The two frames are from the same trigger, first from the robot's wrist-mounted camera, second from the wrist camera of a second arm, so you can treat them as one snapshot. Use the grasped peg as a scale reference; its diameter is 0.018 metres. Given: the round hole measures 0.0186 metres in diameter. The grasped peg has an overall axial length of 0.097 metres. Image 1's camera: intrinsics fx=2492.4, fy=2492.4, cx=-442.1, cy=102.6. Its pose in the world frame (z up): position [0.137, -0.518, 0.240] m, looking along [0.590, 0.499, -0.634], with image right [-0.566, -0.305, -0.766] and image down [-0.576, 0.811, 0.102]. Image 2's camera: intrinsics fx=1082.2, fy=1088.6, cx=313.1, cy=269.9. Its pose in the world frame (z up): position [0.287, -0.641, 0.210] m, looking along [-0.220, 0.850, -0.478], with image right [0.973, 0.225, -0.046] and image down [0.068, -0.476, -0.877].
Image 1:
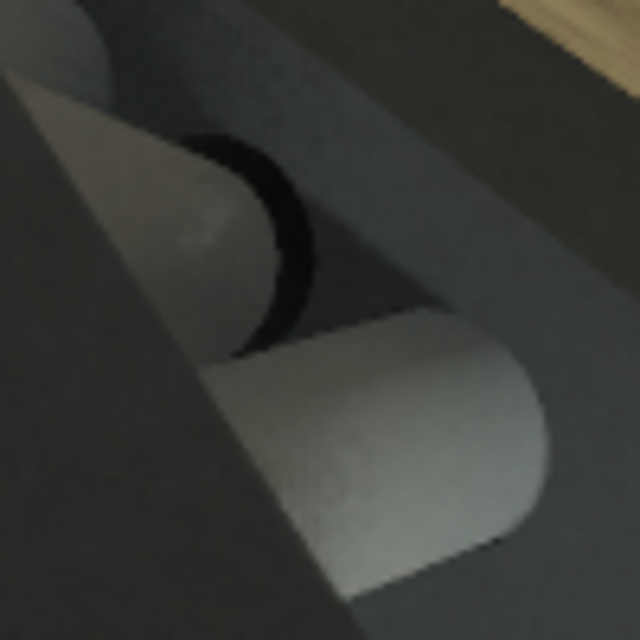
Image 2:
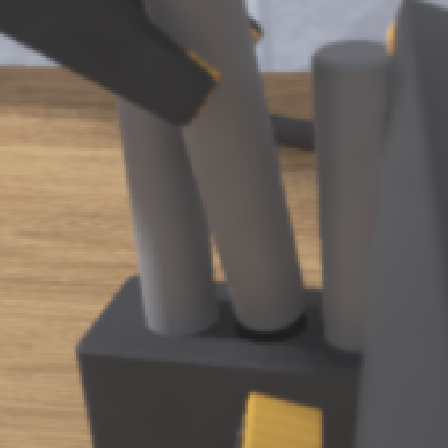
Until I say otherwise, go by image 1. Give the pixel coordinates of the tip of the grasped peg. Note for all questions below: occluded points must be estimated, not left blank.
[174, 268]

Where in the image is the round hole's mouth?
[215, 246]

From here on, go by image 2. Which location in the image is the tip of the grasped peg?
[270, 304]

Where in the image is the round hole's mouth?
[270, 323]

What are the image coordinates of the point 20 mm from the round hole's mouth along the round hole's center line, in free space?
[264, 250]

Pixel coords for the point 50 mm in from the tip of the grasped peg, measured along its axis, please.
[233, 154]

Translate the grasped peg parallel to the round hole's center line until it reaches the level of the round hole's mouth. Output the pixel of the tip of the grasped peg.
[271, 320]

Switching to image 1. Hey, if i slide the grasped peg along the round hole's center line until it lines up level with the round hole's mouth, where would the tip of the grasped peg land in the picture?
[207, 260]

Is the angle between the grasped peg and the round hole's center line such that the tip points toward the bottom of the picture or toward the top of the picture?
Down

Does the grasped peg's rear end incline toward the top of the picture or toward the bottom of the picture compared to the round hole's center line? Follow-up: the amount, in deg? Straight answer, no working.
Up, 14 deg

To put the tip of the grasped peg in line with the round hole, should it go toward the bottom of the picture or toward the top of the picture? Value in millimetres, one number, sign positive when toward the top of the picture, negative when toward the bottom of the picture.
1

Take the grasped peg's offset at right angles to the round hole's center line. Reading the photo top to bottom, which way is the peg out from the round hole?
Toward the bottom

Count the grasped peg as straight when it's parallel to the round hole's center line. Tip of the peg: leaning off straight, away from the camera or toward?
Away

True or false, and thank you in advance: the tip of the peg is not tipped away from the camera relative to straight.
False

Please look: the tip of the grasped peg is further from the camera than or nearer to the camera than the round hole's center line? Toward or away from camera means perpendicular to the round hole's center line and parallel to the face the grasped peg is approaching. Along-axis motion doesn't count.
Further

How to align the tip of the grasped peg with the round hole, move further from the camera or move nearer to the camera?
Nearer
